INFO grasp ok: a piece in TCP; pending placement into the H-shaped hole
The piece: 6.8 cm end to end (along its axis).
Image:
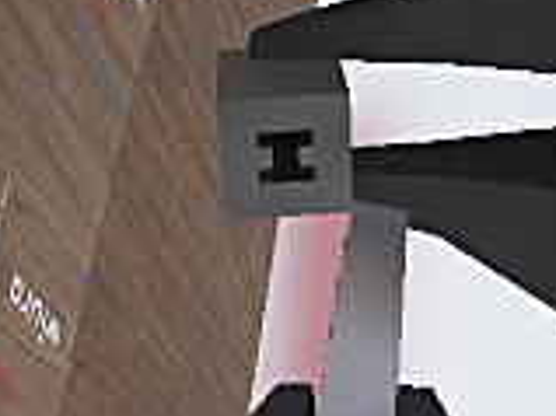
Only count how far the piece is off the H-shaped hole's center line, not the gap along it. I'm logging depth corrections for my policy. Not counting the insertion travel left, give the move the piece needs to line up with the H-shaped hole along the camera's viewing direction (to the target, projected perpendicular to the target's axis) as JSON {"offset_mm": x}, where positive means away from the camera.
{"offset_mm": -8}
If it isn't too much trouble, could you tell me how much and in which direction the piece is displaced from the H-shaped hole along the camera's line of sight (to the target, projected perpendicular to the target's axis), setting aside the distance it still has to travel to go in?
8 mm away from the camera
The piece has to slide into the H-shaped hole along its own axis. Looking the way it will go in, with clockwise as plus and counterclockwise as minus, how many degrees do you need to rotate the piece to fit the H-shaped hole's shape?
-12°
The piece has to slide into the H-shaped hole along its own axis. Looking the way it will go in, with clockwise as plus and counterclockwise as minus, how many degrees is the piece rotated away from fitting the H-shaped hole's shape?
+12°
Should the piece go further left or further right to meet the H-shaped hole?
left
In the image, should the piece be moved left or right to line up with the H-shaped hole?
Left
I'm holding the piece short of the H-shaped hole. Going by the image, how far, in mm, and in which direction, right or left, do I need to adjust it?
11 mm, left
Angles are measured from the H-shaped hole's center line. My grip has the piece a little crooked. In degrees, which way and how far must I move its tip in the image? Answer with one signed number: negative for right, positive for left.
9°
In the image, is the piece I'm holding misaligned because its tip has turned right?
Yes
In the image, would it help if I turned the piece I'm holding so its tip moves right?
No
